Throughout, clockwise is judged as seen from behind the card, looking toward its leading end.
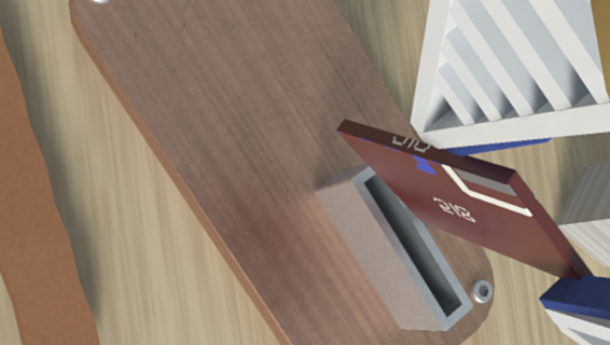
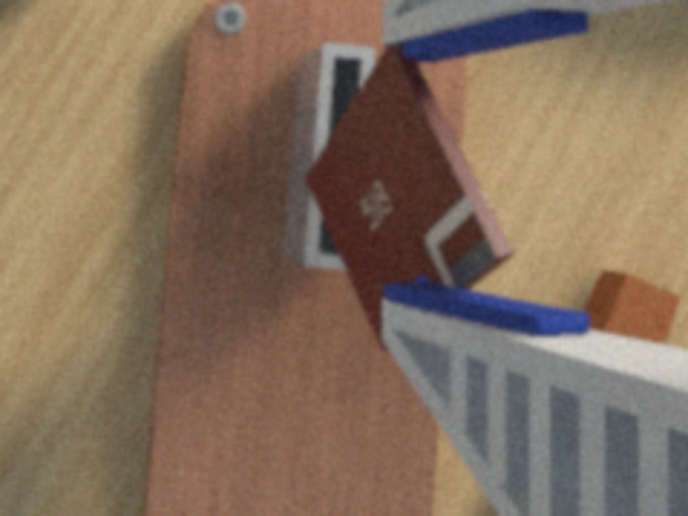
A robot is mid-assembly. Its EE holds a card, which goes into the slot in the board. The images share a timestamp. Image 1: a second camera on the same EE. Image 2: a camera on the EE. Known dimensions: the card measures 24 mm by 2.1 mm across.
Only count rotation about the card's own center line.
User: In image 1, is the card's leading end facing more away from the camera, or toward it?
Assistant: Away
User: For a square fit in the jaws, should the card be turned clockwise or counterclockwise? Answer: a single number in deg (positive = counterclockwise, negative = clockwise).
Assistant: -16
